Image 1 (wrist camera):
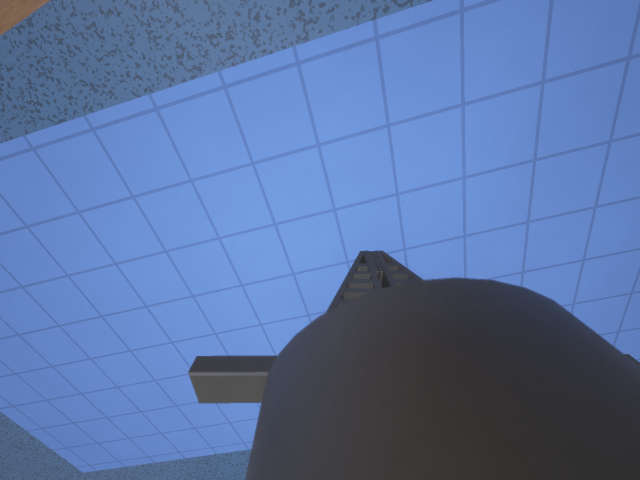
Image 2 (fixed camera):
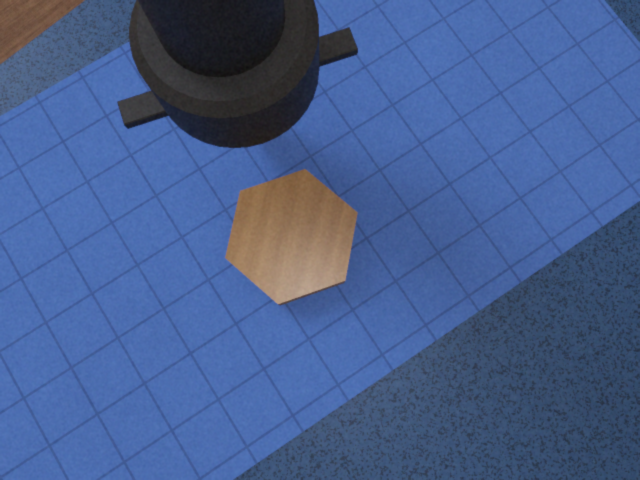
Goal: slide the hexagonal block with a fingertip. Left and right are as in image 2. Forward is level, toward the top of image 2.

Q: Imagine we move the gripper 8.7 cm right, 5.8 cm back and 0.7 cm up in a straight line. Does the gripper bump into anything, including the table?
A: Yes
